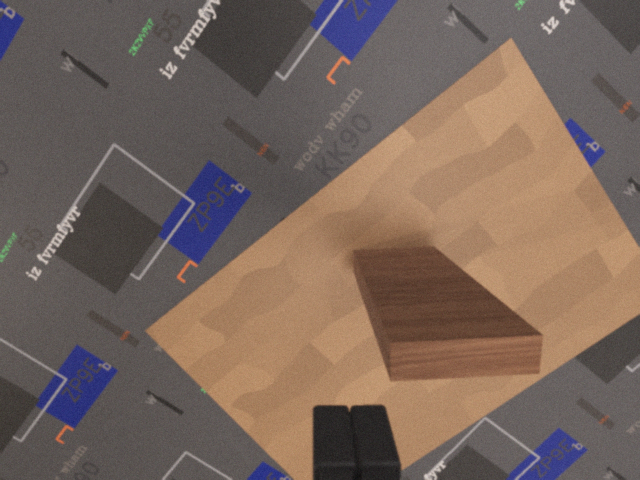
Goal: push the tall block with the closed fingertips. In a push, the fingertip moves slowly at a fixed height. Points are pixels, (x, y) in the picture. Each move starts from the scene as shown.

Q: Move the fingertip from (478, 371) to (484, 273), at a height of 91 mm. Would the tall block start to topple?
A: Yes

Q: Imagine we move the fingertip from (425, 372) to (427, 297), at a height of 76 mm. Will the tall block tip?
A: Yes.
